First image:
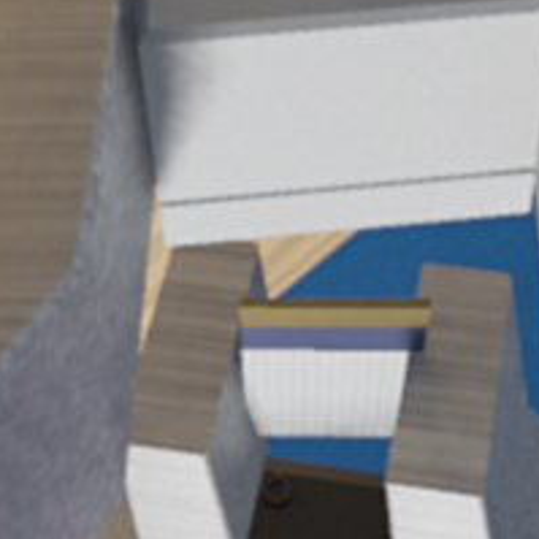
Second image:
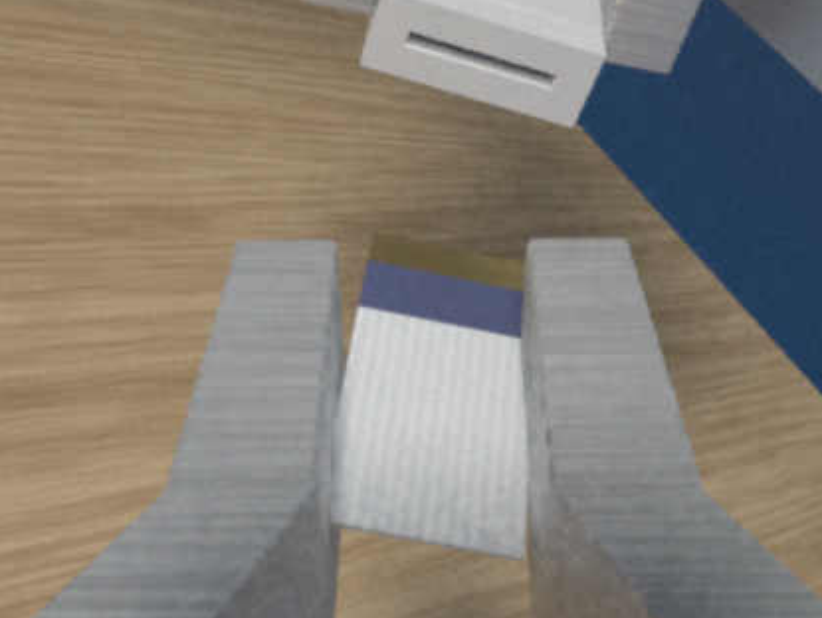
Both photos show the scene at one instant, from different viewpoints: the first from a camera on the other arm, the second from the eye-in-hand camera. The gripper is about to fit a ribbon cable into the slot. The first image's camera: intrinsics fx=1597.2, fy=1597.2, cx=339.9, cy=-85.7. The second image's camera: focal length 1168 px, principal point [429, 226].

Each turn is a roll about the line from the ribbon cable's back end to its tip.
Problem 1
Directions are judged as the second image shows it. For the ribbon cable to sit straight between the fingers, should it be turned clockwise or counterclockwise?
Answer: counterclockwise
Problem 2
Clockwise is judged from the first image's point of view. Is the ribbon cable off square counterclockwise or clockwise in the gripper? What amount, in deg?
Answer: 10 deg counterclockwise
